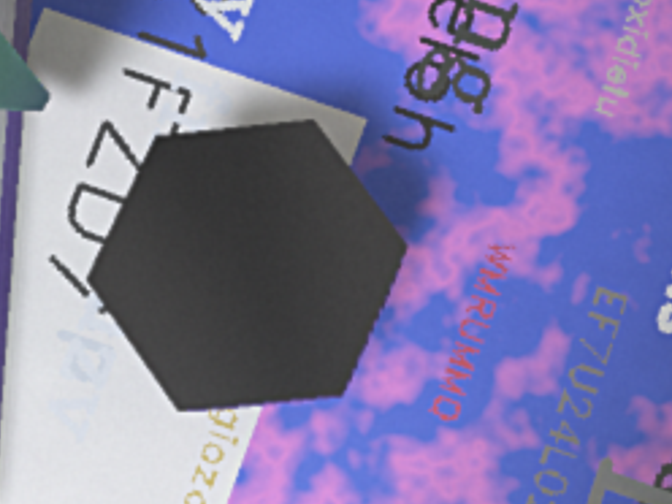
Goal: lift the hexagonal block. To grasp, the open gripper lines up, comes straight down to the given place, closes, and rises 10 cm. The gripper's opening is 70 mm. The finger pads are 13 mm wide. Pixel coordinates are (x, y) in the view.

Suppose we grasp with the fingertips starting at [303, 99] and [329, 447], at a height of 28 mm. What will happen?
It's held firmly, and lifts cleanly.
